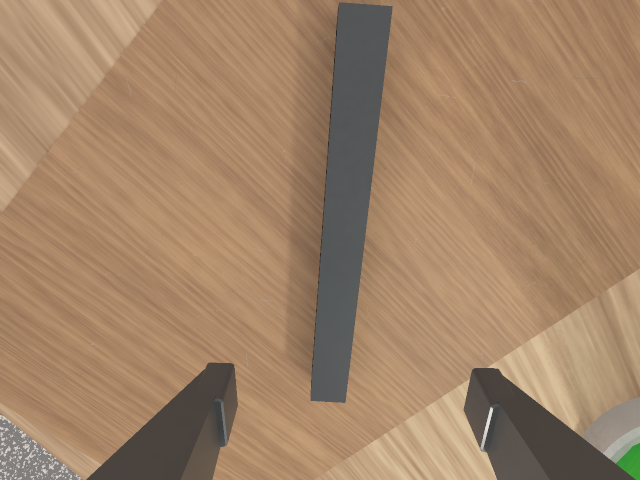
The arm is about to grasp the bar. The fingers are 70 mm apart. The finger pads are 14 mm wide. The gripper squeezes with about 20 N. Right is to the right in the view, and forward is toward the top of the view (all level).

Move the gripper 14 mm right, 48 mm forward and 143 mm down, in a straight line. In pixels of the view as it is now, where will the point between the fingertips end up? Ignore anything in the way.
(362, 151)

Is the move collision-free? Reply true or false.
false

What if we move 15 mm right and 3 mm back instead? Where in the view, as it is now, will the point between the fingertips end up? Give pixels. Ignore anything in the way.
(398, 396)

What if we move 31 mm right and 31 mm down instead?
(428, 326)
